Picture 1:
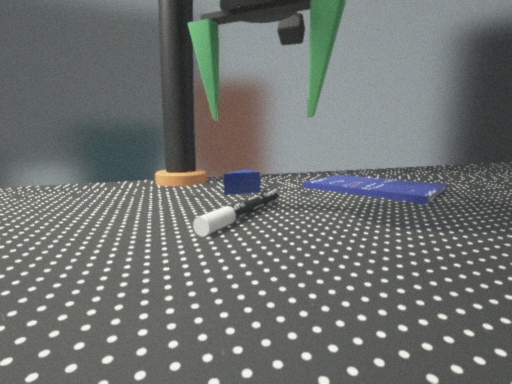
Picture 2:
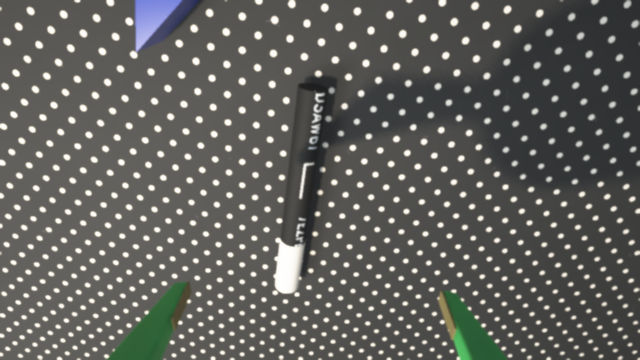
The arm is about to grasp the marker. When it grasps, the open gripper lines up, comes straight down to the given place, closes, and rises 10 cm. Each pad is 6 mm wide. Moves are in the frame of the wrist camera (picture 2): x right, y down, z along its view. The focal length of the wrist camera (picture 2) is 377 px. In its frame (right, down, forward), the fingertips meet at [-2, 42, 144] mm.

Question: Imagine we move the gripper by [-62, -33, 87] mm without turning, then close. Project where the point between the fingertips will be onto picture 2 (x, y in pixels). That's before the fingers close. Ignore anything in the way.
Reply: [215, 195]

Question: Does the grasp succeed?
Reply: No

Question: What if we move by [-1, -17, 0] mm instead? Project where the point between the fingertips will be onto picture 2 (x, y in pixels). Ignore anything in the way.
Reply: [311, 246]

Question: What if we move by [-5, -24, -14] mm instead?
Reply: [301, 234]

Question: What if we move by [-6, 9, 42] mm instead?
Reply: [303, 284]

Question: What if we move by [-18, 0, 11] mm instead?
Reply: [272, 283]
